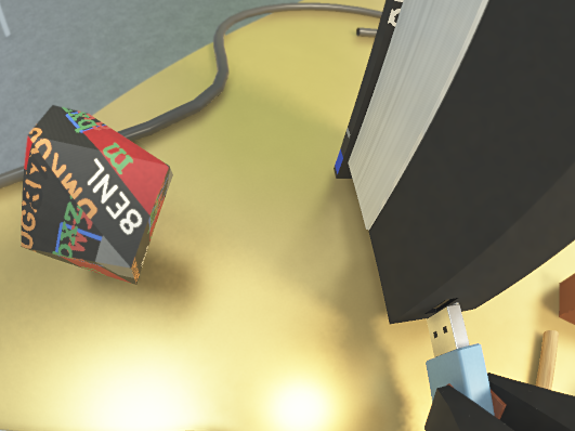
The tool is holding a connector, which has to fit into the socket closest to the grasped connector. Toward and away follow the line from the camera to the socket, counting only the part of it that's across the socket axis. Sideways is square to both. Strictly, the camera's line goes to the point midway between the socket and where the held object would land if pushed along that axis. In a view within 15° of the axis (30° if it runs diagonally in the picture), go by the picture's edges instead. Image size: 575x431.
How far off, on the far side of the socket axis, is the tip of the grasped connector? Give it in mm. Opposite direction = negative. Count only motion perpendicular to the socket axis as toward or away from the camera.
-0.1
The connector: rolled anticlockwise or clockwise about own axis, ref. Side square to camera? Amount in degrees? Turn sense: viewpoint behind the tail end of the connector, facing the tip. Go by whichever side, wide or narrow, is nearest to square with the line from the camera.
Clockwise, 35°
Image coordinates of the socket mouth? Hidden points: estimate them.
[440, 306]
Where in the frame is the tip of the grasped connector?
[442, 311]
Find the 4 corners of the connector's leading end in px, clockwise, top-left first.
[425, 318], [446, 305], [459, 303], [438, 316]
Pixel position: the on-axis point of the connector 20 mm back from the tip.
[457, 380]
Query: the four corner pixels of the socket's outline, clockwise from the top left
[423, 314], [445, 299], [459, 297], [437, 312]
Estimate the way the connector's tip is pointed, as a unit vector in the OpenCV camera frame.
[-0.07, -0.84, 0.54]
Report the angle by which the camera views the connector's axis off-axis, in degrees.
80°
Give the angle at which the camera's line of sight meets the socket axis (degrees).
78°
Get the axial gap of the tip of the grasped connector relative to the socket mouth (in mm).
1.6 mm
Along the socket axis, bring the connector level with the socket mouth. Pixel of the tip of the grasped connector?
[440, 306]
